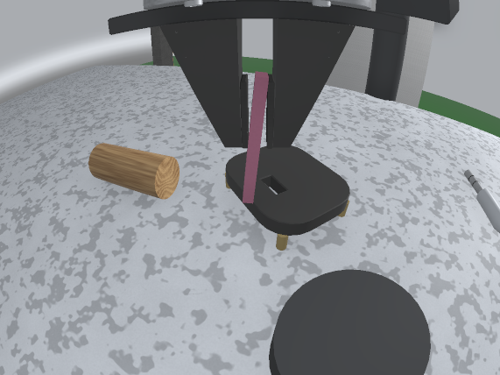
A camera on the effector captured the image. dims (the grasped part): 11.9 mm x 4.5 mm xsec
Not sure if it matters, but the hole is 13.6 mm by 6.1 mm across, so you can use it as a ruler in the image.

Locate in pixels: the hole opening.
(273, 184)

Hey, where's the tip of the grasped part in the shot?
(248, 194)

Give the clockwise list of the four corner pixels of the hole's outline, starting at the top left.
(260, 178), (270, 175), (287, 189), (276, 193)

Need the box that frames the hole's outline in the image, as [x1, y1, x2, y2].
[260, 175, 287, 193]

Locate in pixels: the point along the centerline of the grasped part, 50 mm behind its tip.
(261, 76)

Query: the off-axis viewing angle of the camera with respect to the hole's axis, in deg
53°

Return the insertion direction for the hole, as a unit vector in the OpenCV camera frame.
[-0.02, 0.83, 0.55]

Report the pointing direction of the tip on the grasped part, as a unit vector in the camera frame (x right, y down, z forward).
[-0.11, 0.86, 0.50]

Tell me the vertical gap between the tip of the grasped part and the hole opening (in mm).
4.0 mm

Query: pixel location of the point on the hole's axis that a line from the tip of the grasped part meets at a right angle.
(274, 177)

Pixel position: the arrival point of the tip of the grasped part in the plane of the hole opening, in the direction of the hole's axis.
(248, 201)

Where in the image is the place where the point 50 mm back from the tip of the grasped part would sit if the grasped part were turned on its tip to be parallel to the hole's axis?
(248, 77)

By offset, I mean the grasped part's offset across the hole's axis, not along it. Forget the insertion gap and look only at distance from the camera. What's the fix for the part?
Move it away from the camera.

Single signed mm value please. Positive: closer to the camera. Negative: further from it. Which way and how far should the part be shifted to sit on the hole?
-13.5

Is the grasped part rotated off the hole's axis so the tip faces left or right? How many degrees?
left, 5°

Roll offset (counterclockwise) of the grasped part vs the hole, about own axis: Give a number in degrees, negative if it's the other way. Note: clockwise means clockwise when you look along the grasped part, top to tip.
-32

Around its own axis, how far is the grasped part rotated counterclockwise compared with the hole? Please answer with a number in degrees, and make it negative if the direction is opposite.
-32

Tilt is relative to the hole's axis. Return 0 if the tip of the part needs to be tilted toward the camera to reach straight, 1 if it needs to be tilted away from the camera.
1

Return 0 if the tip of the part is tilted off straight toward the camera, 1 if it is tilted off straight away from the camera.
0

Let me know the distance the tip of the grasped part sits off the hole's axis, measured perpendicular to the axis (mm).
17.7 mm
